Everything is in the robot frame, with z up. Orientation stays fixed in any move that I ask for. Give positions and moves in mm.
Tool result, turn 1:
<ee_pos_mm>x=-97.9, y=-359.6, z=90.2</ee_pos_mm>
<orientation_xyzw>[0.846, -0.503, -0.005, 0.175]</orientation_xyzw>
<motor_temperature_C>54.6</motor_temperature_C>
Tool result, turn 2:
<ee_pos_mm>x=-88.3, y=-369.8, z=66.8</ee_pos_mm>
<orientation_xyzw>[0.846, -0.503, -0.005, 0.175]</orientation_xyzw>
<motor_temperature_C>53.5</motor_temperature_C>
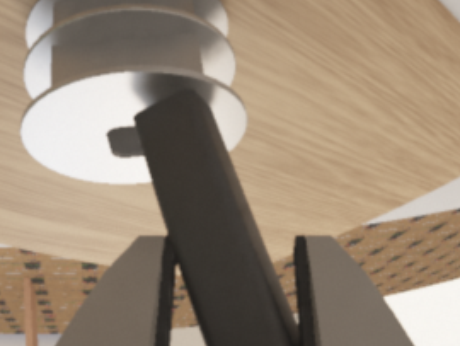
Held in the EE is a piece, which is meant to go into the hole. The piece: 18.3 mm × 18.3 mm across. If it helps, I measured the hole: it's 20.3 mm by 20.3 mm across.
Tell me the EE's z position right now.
66.8 mm
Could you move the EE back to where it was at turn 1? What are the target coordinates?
x=-97.9, y=-359.6, z=90.2
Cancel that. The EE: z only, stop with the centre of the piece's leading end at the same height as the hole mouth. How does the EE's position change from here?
x=0.0, y=0.0, z=-2.4
